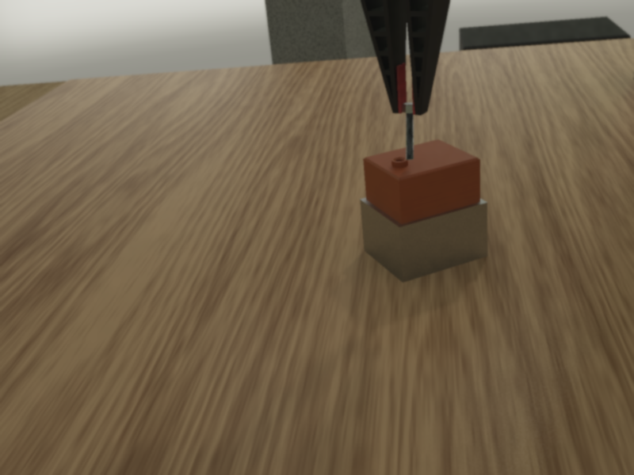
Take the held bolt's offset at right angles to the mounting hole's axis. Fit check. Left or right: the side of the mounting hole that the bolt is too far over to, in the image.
Right

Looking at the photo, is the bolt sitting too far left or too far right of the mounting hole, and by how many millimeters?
Too far right, 6.3 mm

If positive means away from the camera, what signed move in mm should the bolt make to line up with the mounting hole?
+7.5 mm

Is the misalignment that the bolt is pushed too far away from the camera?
No

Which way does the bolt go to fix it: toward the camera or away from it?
Away from the camera, 7.5 mm.

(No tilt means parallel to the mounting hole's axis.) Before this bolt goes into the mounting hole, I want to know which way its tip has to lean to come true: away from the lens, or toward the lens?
Away from the lens

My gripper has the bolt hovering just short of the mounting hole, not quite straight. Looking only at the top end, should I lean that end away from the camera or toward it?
Toward the camera.

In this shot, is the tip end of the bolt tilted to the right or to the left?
It's tilted to the left.

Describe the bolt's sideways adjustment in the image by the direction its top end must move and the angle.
Left, 3°
